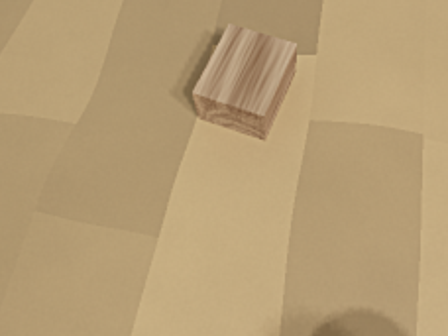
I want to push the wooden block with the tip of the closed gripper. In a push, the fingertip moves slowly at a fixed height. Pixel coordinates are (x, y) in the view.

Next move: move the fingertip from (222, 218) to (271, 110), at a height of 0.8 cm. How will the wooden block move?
It slides, and turns counterclockwise by about 30° (seen from above).
